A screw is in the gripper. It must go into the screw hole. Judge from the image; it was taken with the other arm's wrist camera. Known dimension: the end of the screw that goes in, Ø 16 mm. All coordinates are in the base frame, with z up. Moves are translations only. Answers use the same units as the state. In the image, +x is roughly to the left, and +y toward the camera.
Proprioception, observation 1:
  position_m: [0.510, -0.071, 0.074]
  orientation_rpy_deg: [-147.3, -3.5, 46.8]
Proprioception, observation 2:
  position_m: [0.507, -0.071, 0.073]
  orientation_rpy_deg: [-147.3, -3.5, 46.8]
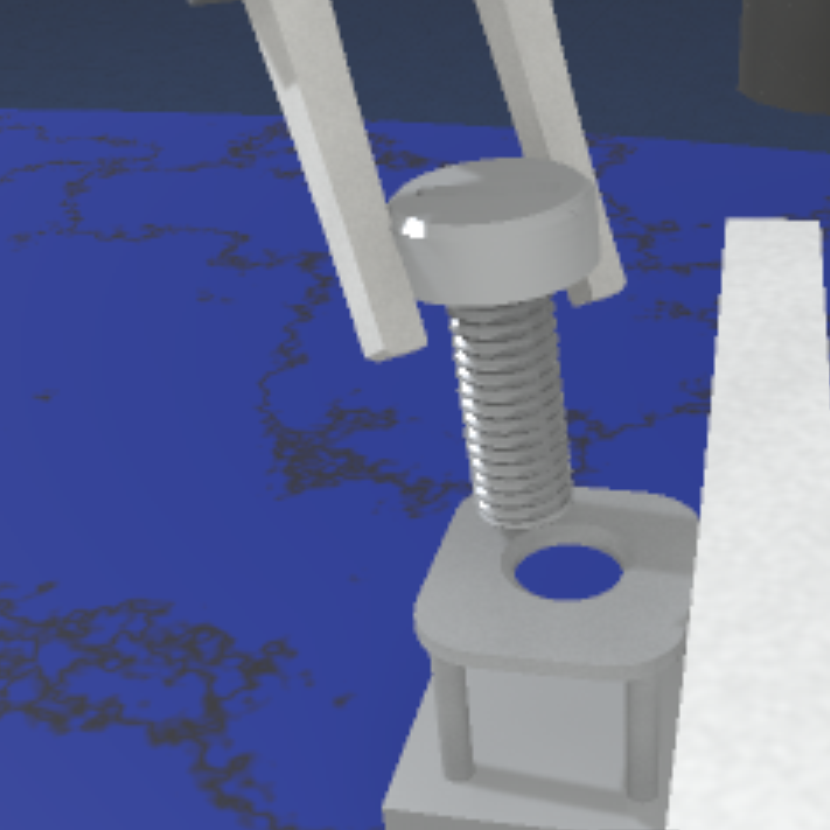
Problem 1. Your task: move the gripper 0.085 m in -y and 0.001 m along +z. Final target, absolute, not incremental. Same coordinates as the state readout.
[0.507, -0.156, 0.074]
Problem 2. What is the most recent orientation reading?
[-147.3, -3.5, 46.8]
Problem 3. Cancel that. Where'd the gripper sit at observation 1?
[0.510, -0.071, 0.074]
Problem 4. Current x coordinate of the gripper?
0.507
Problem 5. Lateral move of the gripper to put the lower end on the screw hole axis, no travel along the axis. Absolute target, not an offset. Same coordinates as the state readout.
[0.499, -0.061, 0.073]
